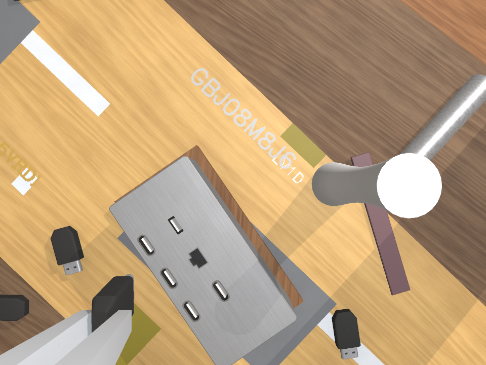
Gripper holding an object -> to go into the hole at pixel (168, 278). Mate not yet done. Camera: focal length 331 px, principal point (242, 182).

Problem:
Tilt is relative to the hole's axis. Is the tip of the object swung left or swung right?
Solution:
It's swung left.

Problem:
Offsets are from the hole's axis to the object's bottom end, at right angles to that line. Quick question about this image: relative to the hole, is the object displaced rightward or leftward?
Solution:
It's displaced leftward.

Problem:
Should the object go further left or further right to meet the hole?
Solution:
right

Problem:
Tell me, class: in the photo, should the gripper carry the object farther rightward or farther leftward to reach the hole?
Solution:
It should carry it farther rightward.

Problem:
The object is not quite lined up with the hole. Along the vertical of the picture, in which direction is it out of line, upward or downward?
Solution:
Upward

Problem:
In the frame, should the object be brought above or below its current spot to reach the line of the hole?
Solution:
Below

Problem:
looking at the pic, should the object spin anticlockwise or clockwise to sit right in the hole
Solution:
anticlockwise

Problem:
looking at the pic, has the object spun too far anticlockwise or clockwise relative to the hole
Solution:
clockwise

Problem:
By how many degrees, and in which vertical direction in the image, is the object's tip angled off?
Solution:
4° up

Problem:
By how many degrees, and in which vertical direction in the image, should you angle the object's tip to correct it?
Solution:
4° down

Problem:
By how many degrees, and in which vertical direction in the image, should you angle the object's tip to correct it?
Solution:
4° down
